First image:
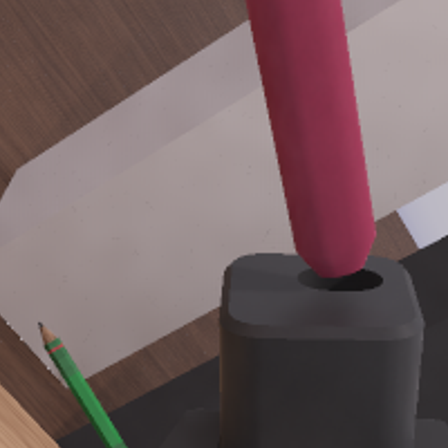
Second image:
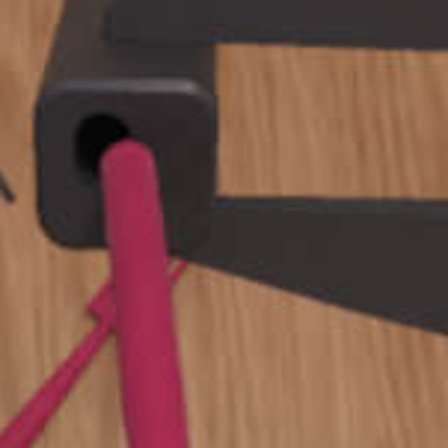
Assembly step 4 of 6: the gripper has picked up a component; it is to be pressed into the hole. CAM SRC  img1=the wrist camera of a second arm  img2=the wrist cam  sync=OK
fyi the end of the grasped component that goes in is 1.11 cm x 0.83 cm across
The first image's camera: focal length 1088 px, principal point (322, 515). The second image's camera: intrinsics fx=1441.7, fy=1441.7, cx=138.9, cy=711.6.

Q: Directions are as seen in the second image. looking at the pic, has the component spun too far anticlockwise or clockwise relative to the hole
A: anticlockwise
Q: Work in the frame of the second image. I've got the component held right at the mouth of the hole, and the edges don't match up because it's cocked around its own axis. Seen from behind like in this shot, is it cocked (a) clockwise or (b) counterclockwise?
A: b
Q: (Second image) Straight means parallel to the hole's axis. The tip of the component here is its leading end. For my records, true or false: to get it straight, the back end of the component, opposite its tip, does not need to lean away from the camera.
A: True
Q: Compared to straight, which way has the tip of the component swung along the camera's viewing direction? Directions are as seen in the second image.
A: Toward the camera
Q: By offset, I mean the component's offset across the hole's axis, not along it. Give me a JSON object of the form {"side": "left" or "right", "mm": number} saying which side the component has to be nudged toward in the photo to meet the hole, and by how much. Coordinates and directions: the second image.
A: {"side": "left", "mm": 4.1}
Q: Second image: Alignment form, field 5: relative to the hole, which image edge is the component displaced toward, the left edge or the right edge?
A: Right edge
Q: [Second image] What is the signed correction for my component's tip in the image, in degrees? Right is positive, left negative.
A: 7°
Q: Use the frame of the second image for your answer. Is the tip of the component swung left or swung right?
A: It's swung left.
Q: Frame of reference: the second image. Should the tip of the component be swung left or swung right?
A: It should be swung right.
